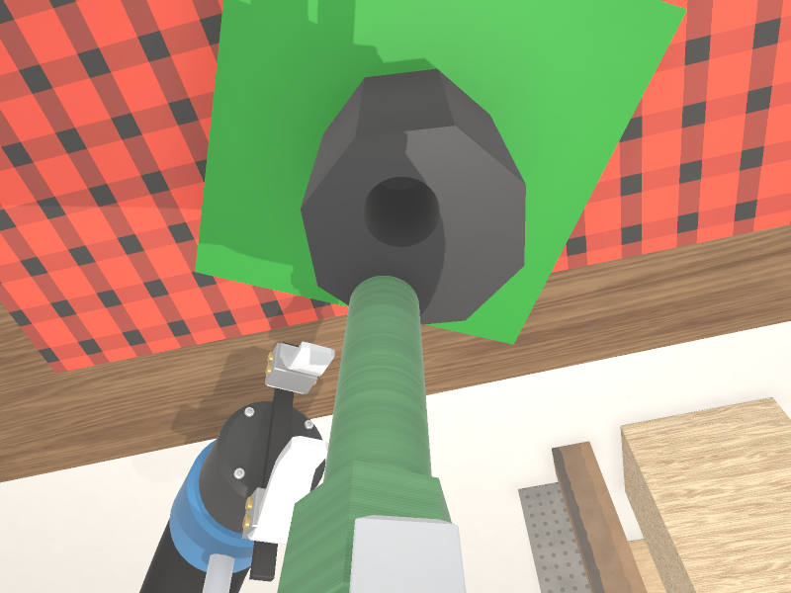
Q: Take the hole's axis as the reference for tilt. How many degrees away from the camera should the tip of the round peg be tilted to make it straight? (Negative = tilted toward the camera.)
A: -5°
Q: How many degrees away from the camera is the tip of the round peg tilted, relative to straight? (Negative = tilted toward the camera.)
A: 5°
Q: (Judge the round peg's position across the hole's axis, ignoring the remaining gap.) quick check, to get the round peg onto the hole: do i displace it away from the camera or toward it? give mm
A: toward the camera, 33.6 mm
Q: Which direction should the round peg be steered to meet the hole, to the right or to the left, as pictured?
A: It should be steered to the right.
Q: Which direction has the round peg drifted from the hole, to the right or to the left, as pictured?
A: It has drifted to the left.
